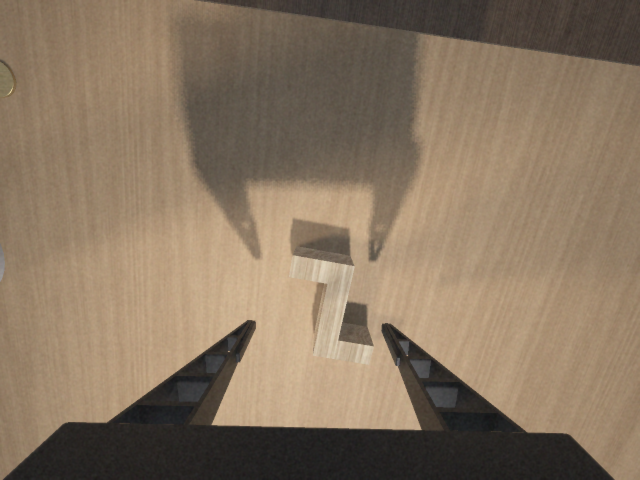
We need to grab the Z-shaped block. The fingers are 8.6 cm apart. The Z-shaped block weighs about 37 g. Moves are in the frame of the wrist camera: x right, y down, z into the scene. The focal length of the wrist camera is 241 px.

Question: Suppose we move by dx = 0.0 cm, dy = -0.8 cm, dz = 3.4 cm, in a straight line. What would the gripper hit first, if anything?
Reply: Nothing

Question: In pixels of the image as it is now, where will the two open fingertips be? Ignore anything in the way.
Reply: (267, 300) and (371, 302)

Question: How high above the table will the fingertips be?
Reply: 0.9 cm
